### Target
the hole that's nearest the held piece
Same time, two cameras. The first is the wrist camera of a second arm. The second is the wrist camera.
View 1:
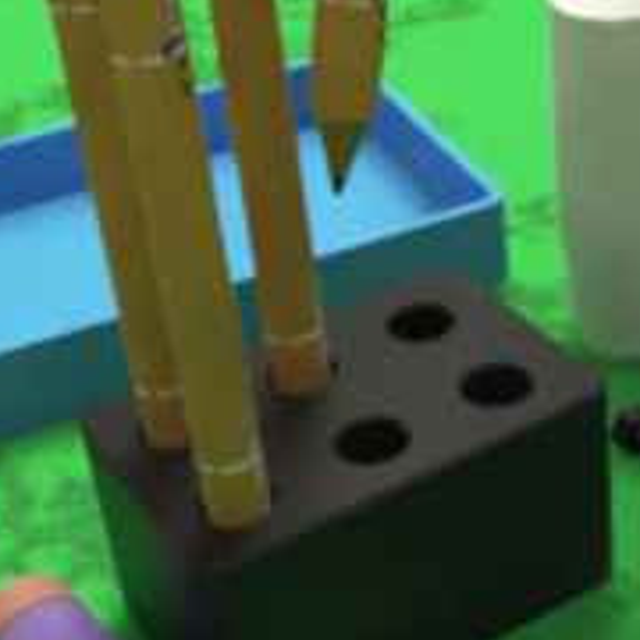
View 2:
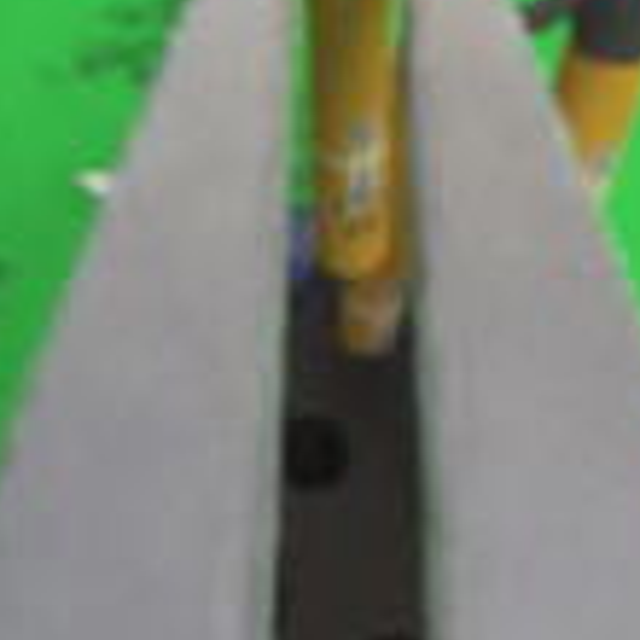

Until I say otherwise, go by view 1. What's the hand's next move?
Swing the held piece's rear end 11 deg to the left, pivoting on its bottom. Then push it straight in.
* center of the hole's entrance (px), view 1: [371, 439]
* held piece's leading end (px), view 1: [337, 193]
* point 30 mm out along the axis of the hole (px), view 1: [347, 263]
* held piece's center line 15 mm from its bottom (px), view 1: [345, 89]
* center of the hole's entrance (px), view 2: [310, 448]
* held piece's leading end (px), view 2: [349, 283]
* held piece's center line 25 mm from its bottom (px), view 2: [349, 189]
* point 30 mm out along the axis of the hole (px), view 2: [337, 329]
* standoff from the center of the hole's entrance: 41 mm
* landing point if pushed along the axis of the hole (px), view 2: [311, 449]
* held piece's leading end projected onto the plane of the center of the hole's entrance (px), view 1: [370, 438]
